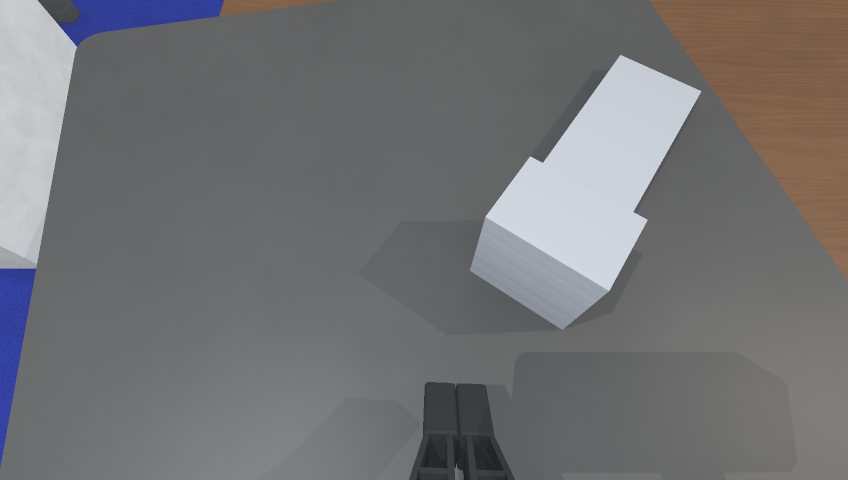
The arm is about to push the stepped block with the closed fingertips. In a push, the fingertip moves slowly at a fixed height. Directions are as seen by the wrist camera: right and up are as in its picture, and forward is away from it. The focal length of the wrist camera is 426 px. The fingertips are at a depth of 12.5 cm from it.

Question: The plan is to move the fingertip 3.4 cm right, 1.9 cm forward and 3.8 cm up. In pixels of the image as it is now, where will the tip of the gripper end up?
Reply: (551, 266)

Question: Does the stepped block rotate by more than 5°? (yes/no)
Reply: no

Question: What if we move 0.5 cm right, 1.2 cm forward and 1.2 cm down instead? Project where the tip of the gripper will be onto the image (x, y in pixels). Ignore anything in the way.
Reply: (466, 423)

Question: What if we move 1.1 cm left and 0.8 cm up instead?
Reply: (418, 372)
